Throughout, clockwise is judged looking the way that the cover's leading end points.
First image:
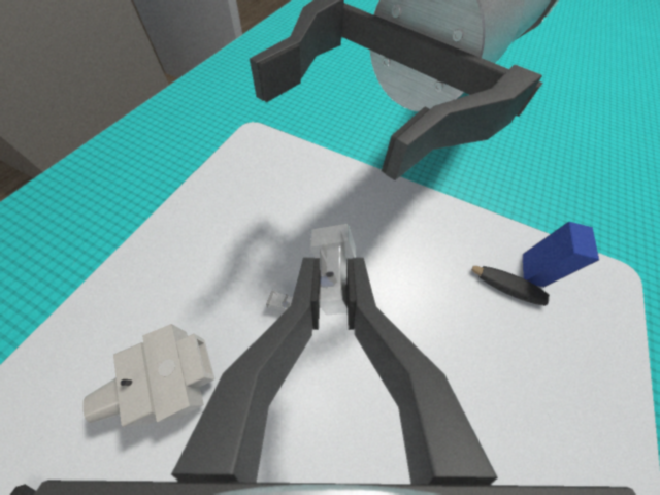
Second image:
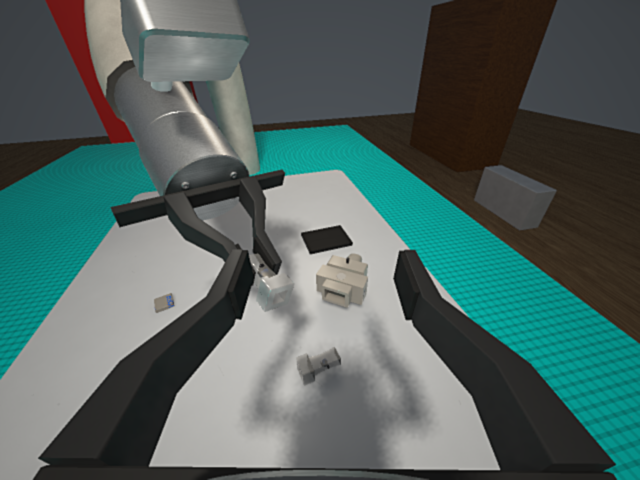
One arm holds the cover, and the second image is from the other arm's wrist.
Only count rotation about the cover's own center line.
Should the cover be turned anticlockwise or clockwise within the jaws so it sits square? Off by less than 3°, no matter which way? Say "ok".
clockwise
